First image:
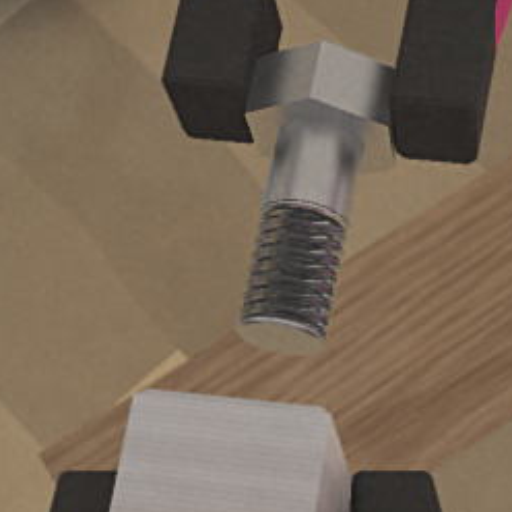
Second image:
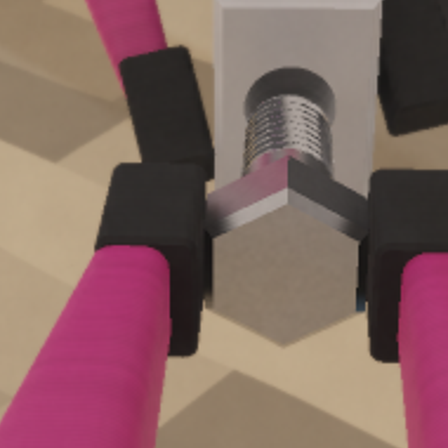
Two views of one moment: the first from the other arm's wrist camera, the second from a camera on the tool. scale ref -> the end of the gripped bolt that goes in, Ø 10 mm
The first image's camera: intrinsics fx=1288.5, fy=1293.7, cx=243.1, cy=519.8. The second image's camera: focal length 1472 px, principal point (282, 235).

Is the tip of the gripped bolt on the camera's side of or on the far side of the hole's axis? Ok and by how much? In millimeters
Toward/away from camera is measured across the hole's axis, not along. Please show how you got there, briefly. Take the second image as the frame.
The second image: tip at (288, 132), hole at (290, 108)
The first image: tip at (280, 339), hole at (262, 442)
Let g be the gap along the axis, d the offset away from the second image's camera, and s the offset to the right in the second image
s ≈ -0.3 mm
In the second image it looks 2.7 mm out along the axis: 0.47 g + 0.88 d = 2.7
In the first image it looks 11.0 mm out along the axis: 0.96 g - 0.29 d - 0.04 s = 11.0
Solving: g = 10.7 mm, d = -2.6 mm
Final answer: 2.6 mm to the camera's side

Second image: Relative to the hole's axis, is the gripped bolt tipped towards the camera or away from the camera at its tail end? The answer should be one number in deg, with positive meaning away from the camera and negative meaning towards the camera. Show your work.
If it were straight, the gripped bolt would be seen about 29° from end-on
It's seen about 26° from end-on
Its tail end leans 29 - 26 = 3° towards the camera, so its tip points away from the camera
Final answer: -3

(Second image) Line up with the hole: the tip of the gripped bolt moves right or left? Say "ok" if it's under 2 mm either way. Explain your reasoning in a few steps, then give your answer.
Tip at (288, 132), hole at (290, 108)
Gap along the axis ≈ 10.7 mm
Pushed straight in, it lands at (286, 89)
Its miss has a component of 2.9 px left
Scale that way ≈ 8.39 px/mm
Offset = 2.9 / 8.39 = 0.3 mm
Final answer: ok

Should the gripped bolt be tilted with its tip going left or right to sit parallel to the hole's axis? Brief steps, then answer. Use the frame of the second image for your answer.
Tip at (288, 132)
30 mm back along its center line: (285, 272)
If it were straight, that would be at (296, 285)
The difference has a component of 10.1 px left
At about 10.49 px/mm, that's 10.1 / 10.49 = 1.0 mm
Its tail end leans asin(1.0 / 30) = 2° that way, so its tip points right
Final answer: Left
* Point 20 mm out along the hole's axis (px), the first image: (293, 269)
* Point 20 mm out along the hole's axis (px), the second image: (295, 195)
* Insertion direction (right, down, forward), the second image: [-0.02, -0.54, 0.84]
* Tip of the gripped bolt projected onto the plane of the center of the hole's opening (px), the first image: (263, 434)

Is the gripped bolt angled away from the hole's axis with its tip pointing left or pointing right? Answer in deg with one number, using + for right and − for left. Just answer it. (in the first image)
-1
